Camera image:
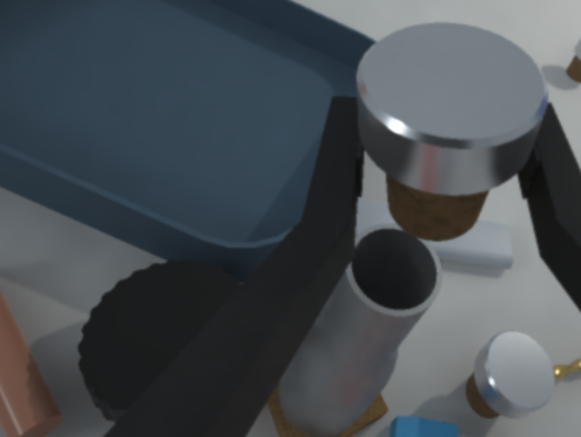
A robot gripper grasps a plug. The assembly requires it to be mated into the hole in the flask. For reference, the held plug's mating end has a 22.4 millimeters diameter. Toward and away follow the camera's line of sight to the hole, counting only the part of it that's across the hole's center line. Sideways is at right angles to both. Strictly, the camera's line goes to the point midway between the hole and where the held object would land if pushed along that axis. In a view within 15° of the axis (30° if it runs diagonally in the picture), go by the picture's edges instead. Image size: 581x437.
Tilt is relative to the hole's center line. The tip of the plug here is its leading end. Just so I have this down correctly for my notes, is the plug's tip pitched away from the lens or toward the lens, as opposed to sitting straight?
Away
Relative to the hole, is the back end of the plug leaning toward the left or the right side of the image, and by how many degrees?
Toward the left side, 13 degrees
